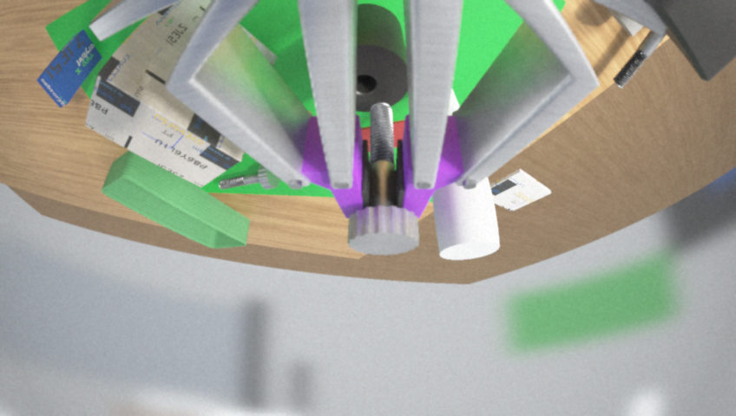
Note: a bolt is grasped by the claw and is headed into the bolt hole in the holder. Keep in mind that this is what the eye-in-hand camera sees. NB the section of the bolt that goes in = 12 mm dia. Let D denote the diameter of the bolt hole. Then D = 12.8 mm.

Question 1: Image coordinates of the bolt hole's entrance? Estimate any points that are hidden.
(364, 85)
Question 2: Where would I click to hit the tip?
(380, 110)
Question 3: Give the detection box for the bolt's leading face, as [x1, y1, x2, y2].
[370, 102, 391, 117]
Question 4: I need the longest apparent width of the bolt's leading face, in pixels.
21
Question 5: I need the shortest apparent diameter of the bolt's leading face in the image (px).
15
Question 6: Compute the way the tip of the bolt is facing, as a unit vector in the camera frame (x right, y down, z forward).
[0.01, -0.90, 0.44]
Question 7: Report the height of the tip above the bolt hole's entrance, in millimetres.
6.5
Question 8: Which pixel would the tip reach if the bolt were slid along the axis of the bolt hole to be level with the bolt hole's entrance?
(380, 101)
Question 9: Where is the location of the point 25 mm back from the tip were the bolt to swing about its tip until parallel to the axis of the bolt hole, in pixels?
(382, 145)
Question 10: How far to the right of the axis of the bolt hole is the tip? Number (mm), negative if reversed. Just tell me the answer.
8.7
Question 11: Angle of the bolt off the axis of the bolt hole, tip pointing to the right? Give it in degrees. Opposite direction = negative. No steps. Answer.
1
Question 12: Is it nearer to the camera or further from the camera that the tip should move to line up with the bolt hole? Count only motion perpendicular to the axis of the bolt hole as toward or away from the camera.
Nearer
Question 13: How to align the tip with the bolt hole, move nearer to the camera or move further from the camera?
Nearer
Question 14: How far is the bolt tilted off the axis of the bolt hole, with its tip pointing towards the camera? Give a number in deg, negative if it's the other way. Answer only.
0
